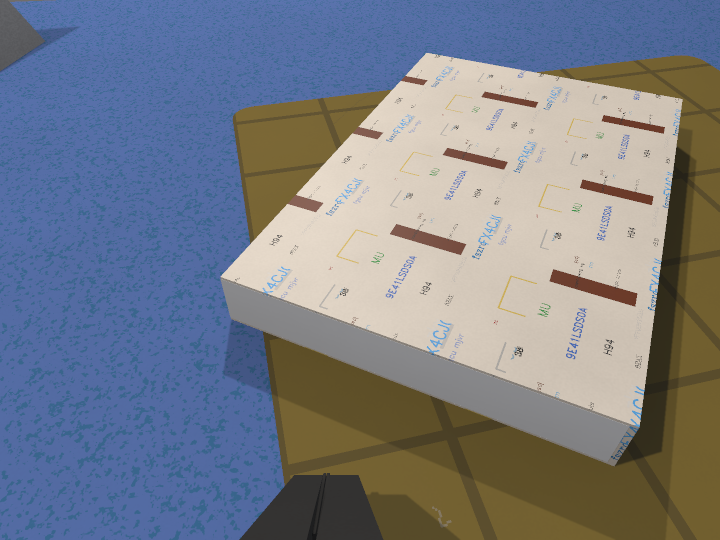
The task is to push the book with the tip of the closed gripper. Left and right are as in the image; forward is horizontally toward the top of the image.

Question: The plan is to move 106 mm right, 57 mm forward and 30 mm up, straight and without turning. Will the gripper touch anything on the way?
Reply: No.
